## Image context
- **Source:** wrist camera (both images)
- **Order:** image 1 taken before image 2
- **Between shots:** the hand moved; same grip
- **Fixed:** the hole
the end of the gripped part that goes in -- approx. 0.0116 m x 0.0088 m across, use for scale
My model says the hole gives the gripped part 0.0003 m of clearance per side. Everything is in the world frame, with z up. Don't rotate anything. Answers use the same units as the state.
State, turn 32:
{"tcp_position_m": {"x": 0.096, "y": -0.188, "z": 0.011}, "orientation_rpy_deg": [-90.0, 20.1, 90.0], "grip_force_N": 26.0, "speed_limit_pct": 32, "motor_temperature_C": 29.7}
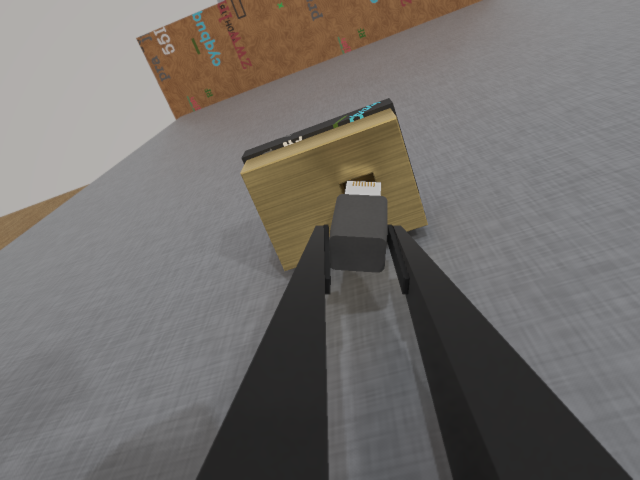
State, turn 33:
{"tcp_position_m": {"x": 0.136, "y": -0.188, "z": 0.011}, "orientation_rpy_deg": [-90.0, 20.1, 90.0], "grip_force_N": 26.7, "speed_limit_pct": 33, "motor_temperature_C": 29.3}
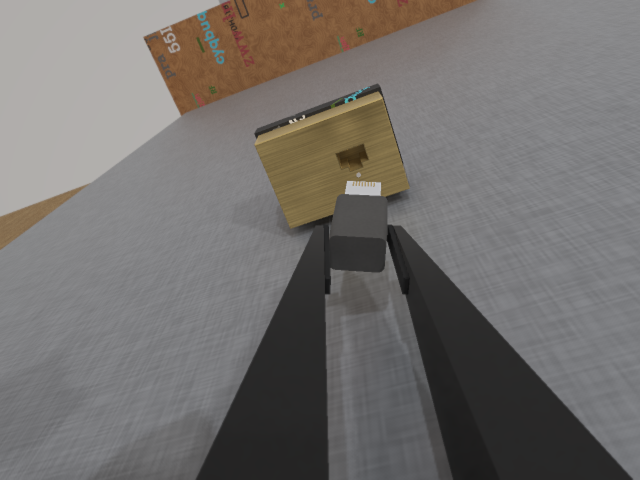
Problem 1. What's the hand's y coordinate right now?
-0.188 m

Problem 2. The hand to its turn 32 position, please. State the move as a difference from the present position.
{"x": -0.040, "y": 0.000, "z": 0.000}

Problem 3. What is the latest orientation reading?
[-90.0, 20.1, 90.0]
